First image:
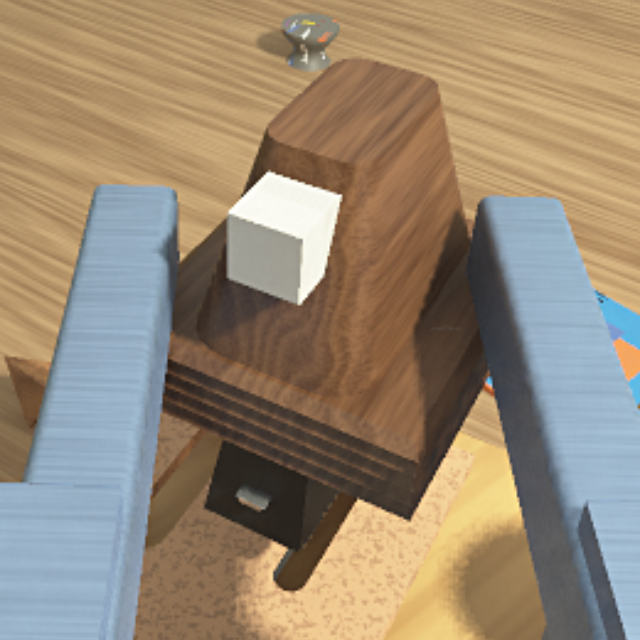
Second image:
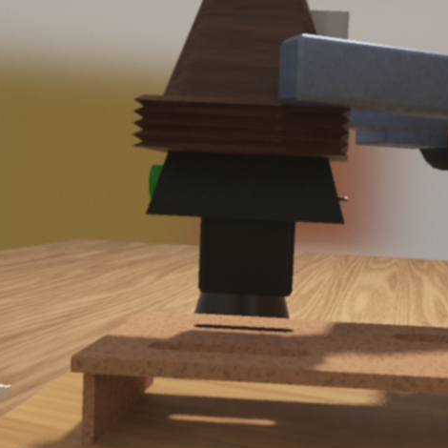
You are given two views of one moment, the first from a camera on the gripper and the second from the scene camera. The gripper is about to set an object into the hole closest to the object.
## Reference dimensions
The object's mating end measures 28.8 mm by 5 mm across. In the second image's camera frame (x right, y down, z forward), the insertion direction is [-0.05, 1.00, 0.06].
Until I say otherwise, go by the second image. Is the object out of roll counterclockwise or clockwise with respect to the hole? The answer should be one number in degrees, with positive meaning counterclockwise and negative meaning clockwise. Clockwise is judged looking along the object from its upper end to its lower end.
0
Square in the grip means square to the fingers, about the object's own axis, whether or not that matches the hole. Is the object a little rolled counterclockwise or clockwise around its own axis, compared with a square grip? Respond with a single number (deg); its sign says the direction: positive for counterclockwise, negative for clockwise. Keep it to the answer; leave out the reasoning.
-28
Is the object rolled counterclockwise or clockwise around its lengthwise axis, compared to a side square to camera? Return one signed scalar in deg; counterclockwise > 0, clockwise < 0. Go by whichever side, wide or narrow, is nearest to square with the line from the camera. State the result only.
-7
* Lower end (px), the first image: (321, 498)
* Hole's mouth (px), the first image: (317, 532)
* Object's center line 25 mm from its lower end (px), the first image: (328, 409)
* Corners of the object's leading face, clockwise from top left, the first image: (339, 449), (360, 458), (300, 553), (278, 542)
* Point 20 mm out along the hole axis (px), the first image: (323, 466)
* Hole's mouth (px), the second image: (243, 328)
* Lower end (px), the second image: (244, 293)
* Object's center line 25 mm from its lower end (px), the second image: (248, 211)
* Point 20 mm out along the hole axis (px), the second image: (246, 262)
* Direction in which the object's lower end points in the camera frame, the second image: [-0.05, 1.00, 0.06]
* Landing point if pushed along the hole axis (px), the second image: (243, 328)
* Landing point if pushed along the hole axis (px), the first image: (318, 532)
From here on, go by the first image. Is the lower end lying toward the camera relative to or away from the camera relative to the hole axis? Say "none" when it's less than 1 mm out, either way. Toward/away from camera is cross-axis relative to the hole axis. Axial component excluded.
none
